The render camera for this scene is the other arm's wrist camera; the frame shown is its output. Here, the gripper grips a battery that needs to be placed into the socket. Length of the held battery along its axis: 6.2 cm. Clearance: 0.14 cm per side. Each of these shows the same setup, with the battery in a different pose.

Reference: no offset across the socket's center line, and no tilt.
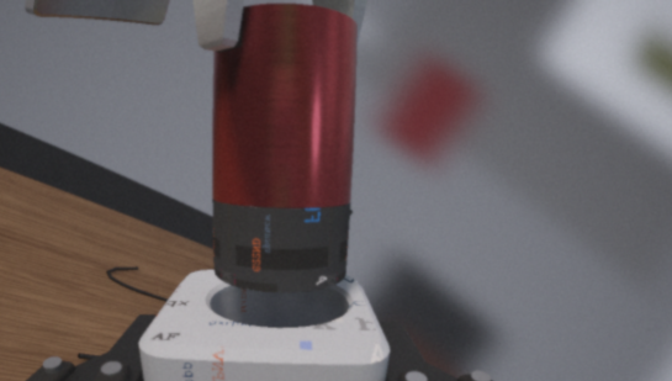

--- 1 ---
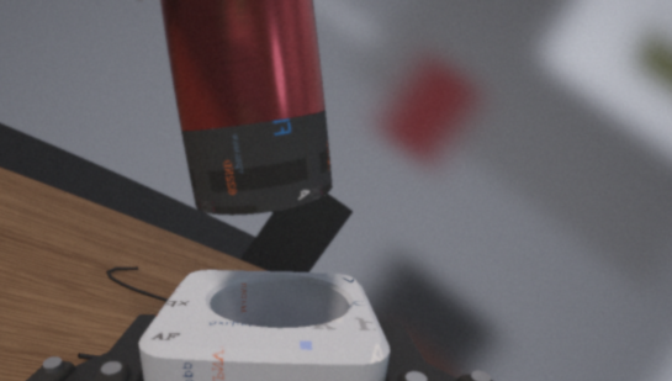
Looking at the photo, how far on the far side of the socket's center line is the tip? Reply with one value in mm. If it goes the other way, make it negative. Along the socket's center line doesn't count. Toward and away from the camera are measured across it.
-0.1
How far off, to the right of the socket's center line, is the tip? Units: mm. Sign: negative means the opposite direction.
-4.3
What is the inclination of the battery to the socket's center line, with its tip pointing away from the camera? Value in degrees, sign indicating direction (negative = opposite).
8.7
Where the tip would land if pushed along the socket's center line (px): [262, 296]

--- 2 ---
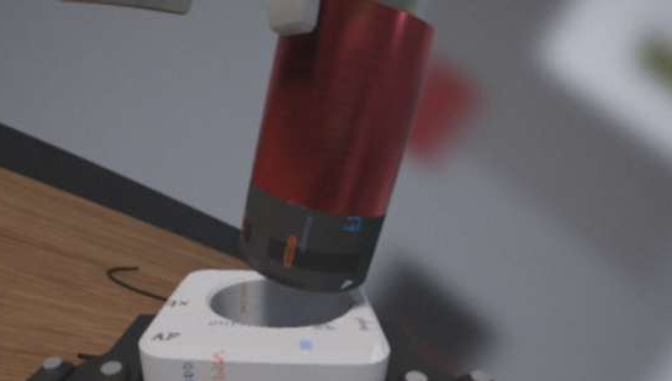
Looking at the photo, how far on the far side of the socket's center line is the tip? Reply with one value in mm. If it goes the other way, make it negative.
1.1
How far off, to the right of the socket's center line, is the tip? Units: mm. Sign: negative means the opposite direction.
5.7
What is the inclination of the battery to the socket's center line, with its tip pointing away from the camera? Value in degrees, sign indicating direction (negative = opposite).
9.3
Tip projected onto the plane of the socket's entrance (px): [301, 295]

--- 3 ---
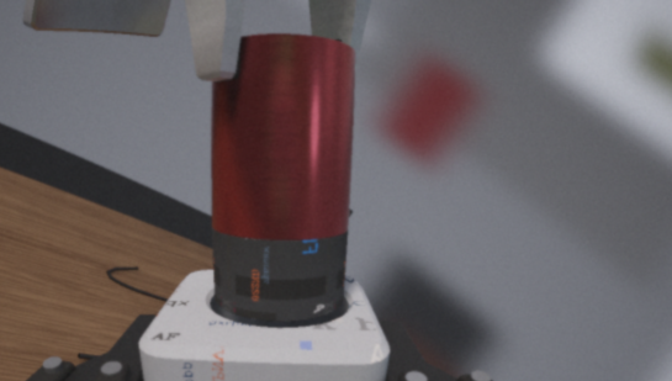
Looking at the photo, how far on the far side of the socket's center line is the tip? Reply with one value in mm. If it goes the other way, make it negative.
0.1
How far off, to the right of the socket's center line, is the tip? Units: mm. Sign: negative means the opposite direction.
-0.2
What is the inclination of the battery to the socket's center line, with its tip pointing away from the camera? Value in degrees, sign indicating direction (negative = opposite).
0.2
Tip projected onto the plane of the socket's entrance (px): [278, 296]

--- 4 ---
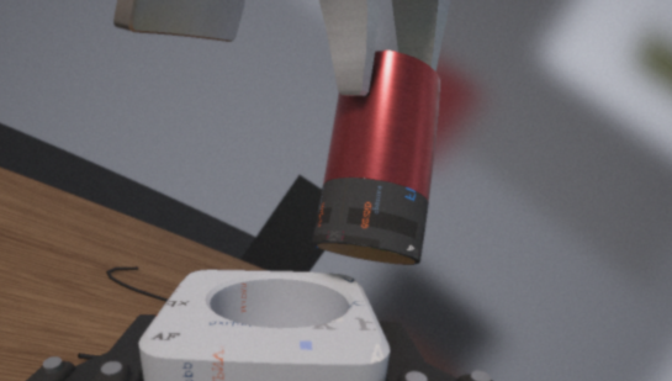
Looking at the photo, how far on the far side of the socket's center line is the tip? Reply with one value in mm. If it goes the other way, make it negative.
22.5
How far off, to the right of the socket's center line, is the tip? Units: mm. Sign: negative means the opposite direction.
23.2
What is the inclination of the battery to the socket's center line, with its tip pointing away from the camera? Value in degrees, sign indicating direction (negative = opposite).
-21.3
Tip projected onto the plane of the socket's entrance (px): [364, 275]

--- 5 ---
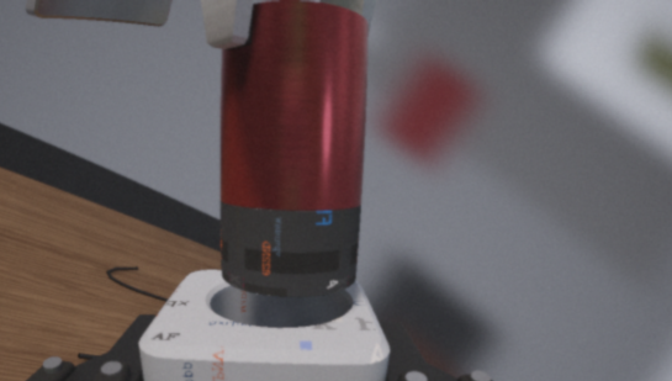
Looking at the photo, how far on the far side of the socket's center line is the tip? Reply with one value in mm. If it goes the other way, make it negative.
-2.2
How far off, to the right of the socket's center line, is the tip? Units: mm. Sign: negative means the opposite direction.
2.2
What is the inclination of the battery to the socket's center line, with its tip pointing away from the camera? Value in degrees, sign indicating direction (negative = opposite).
0.0
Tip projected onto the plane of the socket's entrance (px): [287, 300]

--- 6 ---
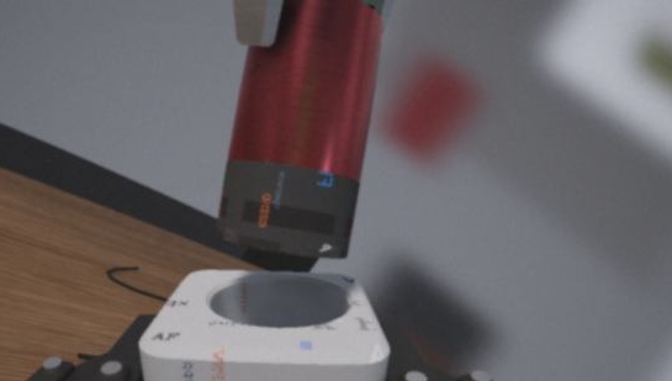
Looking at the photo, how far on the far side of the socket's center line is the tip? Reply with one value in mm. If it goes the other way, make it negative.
0.6
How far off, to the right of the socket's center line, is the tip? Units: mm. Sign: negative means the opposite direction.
0.2
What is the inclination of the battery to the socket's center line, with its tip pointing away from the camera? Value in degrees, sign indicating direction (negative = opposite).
-9.0
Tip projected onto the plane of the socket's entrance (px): [280, 296]
